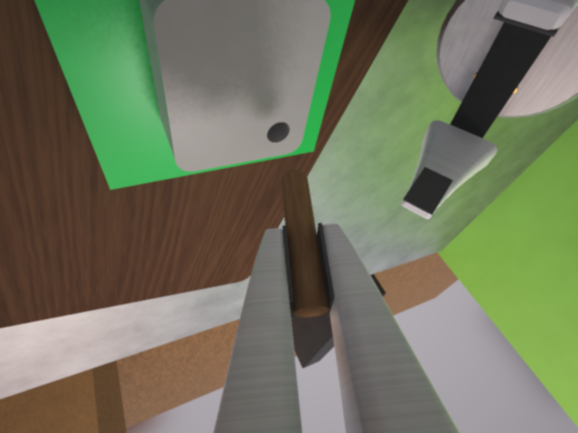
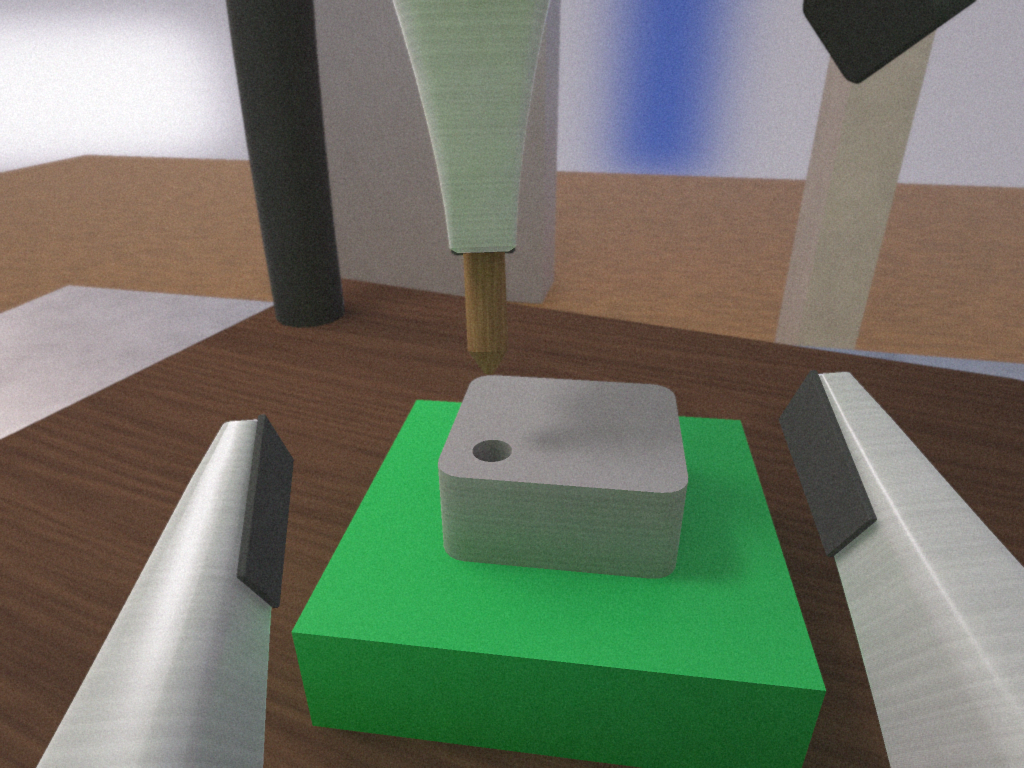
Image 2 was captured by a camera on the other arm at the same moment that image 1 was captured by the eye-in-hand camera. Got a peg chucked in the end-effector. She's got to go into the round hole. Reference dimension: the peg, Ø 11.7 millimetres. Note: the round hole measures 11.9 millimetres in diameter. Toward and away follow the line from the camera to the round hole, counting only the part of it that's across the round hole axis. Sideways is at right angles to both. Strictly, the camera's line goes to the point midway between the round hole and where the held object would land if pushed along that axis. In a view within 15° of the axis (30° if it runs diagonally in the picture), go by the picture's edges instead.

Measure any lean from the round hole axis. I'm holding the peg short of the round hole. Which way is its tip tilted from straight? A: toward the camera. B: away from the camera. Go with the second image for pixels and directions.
A

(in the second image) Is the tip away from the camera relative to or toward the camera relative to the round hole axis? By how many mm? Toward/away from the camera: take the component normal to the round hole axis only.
3 mm away

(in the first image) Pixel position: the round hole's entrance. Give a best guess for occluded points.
(278, 132)

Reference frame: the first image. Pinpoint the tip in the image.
(292, 169)

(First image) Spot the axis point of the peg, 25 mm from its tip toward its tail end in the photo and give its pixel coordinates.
(298, 216)

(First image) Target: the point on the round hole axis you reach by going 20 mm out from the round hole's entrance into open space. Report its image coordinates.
(296, 160)

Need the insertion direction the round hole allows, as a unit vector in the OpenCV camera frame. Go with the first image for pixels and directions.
[-0.41, -0.75, 0.51]

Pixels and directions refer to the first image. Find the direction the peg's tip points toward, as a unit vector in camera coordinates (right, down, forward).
[-0.09, -0.84, 0.54]

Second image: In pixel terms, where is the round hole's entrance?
(492, 450)

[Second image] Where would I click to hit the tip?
(489, 374)

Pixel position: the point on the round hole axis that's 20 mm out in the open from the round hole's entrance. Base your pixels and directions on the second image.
(490, 391)

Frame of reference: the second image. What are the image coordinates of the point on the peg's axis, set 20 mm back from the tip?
(486, 303)

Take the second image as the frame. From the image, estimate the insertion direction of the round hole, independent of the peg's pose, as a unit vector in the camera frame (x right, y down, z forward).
[0.01, 0.88, 0.47]

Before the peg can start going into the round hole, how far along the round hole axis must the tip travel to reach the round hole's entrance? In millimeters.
24 mm

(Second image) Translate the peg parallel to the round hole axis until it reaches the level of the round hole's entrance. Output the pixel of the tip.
(491, 444)

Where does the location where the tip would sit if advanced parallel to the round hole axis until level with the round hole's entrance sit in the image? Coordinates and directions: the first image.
(271, 135)

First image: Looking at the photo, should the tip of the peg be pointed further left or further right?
It should be pointed further left.

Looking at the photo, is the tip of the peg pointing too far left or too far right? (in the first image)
It's pointing too far right.
